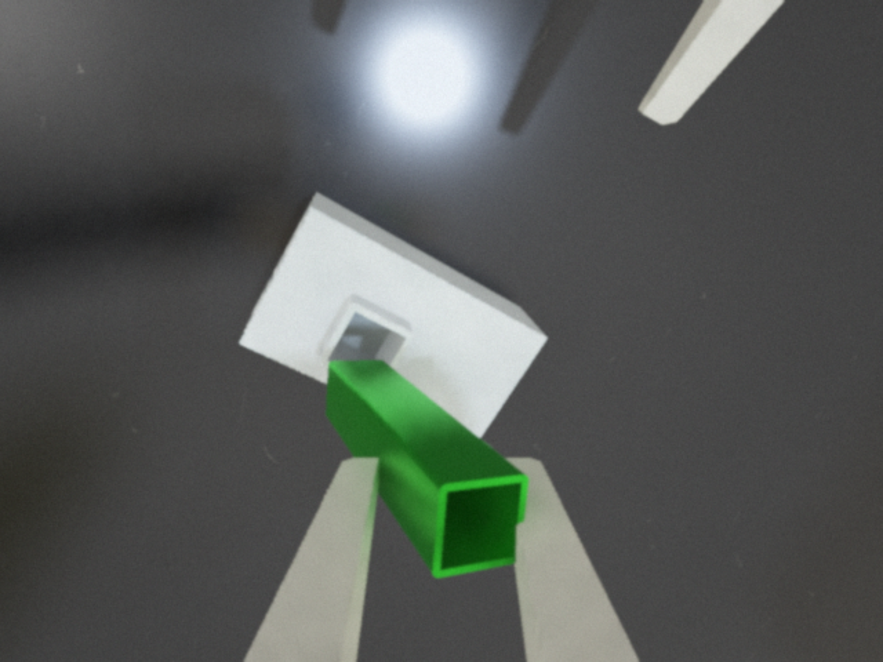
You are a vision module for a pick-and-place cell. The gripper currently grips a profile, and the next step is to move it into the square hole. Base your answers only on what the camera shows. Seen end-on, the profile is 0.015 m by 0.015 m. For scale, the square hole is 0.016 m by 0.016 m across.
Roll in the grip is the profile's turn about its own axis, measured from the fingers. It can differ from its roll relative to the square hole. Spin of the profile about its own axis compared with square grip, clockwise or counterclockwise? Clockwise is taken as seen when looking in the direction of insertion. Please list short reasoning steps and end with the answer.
Across its tip, its midline runs from x=326, y=389 to x=383, y=387
Square in the fingers, that would run from x=326, y=392 to x=383, y=384
So it's rolled about 5° clockwise
Answer: clockwise
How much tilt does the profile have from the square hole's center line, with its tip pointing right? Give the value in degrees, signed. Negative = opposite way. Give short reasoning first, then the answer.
Tip at x=355, y=388
50 mm back along its center line: x=428, y=468
If it were straight, that would be at x=361, y=509
The difference has a component of 70.5 px right
At about 5.55 px/mm, that's 70.5 / 5.55 = 12.7 mm
Its tail end leans asin(12.7 / 50) = 15° that way, so its tip points left
Answer: -15
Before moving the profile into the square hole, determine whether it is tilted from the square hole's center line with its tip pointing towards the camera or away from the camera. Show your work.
Tip at x=355, y=388
50 mm back along its center line: x=428, y=468
If it were straight, that would be at x=361, y=509
The difference has a component of 27.5 px towards the camera
At about 4.66 px/mm, that's 27.5 / 4.66 = 5.9 mm
Its tail end leans asin(5.9 / 50) = 7° that way, so its tip points away from the camera
Answer: away
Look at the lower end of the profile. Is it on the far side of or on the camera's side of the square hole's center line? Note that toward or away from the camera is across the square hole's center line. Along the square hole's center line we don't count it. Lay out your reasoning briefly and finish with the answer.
Tip at x=355, y=388, square hole at x=367, y=349
Gap along the axis ≈ 11.6 mm
Pushed straight in, it lands at x=354, y=370
Its miss has a component of 20.3 px away from the camera
Scale that way ≈ 3.35 px/mm
Offset = 20.3 / 3.35 = 6.1 mm
Answer: far side
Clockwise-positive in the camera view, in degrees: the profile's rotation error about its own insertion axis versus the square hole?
-24°
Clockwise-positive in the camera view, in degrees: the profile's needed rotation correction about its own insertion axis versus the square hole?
24°
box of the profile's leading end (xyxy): [325, 359, 385, 418]
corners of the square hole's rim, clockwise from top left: x=355, y=311, x=406, y=337, x=378, y=384, x=326, y=360
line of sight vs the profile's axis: 23 deg
